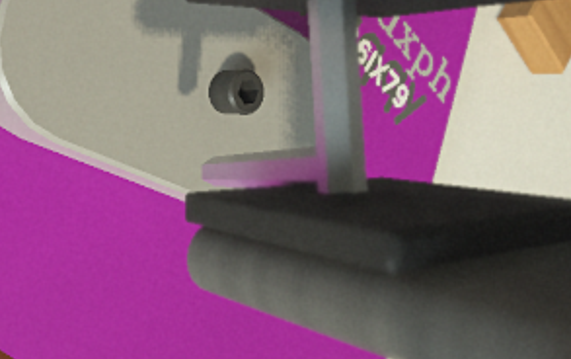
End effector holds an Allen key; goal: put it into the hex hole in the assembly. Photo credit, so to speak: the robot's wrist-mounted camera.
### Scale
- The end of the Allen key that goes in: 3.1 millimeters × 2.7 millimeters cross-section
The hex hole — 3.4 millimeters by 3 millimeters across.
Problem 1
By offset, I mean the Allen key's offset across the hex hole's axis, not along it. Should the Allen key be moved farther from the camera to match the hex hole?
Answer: Yes

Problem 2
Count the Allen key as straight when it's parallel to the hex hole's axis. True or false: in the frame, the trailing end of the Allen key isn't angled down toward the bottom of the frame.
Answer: True

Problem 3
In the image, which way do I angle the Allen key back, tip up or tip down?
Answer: Tip up

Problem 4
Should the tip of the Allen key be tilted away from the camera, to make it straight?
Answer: No

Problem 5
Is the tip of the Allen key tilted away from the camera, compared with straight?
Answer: Yes

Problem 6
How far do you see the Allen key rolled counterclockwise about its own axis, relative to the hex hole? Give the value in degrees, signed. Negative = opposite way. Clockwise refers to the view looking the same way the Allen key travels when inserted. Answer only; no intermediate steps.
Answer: 22

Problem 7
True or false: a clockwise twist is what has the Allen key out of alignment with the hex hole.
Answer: False

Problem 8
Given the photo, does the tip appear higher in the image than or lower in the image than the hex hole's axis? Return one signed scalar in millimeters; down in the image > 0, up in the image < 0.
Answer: 9

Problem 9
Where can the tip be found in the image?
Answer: (213, 171)

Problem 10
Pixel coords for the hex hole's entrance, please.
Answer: (248, 92)

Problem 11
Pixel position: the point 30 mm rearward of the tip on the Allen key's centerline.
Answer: (328, 168)

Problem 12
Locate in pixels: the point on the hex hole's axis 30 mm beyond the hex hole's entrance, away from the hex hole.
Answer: (444, 92)

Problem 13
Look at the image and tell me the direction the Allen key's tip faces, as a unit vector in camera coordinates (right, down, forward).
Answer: [-0.23, 0.10, 0.97]

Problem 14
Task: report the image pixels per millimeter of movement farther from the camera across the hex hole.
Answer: 6.2

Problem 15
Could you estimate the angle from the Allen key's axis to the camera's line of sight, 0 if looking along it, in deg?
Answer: 15°

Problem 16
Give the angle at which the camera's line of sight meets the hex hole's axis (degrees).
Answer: 38°

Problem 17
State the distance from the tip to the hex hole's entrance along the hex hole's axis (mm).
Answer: 12 mm

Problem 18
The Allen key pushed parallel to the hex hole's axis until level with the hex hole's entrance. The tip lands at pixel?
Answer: (156, 163)
